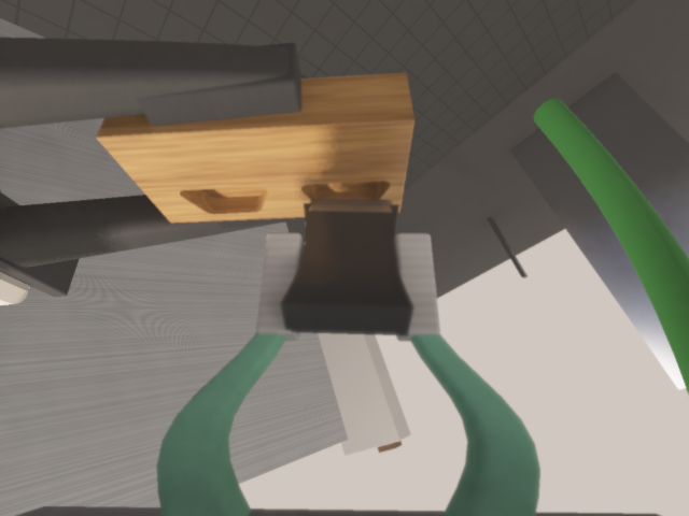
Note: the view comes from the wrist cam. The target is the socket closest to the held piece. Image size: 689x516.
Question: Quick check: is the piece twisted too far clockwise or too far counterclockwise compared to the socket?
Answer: clockwise

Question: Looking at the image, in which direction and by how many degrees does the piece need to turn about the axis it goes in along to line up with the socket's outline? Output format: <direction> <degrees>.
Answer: counterclockwise 2.7

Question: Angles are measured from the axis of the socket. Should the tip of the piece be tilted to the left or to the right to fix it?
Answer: The tip should be tilted to the left.

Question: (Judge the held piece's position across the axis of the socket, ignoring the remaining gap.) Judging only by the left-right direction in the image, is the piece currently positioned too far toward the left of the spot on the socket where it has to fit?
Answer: No

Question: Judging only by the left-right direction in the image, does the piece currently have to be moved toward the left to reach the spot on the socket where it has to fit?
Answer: Yes

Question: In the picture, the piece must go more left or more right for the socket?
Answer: More left

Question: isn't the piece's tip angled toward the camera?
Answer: no

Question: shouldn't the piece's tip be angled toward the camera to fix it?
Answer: yes

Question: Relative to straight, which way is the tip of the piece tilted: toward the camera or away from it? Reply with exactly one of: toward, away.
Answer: away

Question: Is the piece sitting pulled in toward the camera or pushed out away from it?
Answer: Pushed out away from the camera, 1.6 mm.

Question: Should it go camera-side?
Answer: Yes.
